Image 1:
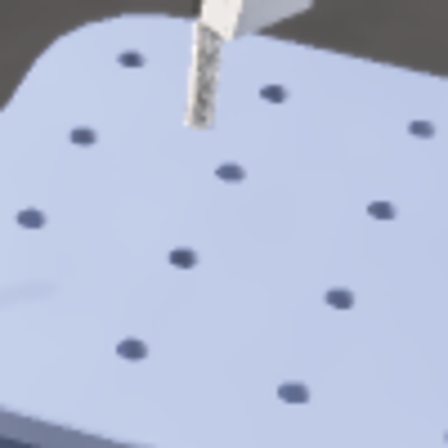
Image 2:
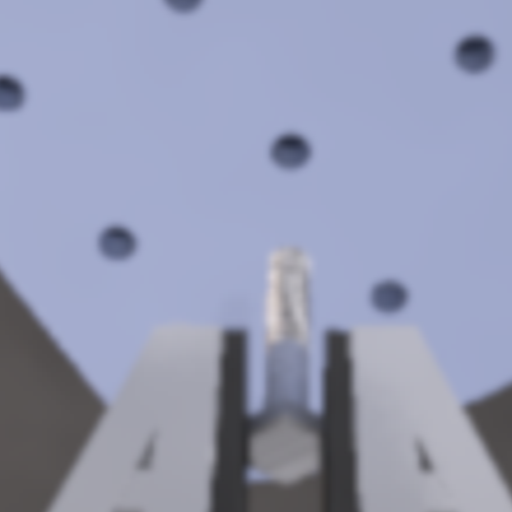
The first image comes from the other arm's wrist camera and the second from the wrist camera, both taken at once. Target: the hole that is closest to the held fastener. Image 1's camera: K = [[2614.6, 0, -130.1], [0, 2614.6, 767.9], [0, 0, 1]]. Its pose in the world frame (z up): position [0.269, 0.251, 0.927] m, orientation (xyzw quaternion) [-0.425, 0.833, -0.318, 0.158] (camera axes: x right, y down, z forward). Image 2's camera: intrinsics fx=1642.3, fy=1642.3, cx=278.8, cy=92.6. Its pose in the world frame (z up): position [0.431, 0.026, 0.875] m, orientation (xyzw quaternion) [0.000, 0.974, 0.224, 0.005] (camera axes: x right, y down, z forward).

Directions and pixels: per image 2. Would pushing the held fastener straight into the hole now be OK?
Yes. It's lined up and straight, so push it straight in.
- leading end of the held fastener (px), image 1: (199, 122)
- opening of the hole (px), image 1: (183, 258)
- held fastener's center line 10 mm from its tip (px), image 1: (209, 36)
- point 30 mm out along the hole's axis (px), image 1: (213, 10)
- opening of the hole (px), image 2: (290, 151)
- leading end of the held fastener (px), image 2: (289, 261)
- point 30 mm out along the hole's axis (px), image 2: (288, 362)
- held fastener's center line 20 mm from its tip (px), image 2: (285, 429)
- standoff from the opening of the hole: 17.1 mm
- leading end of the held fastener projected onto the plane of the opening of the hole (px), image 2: (290, 152)
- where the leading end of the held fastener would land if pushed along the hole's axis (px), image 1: (183, 258)
